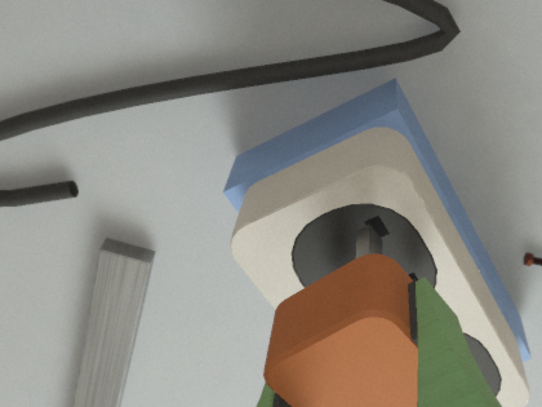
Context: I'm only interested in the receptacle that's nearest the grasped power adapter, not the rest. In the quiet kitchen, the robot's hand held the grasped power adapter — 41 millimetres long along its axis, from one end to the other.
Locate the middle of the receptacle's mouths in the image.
x=365, y=268
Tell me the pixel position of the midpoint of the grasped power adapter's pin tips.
x=364, y=277
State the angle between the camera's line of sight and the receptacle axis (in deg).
37.3
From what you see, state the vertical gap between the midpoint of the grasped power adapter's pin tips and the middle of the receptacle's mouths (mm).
4.1
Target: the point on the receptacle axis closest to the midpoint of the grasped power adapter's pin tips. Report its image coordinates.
x=365, y=277
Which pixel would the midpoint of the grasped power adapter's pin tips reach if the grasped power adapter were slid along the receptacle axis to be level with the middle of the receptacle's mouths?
x=365, y=268
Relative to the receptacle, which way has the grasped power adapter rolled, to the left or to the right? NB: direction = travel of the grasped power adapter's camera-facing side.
Left
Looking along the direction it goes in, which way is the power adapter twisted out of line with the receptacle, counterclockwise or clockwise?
It's twisted 7.3° counterclockwise out of line.
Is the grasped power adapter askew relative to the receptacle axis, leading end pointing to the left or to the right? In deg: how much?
0.0°
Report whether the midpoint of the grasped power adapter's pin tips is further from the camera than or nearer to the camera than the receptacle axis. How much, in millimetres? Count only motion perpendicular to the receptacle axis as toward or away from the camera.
0.2 mm nearer
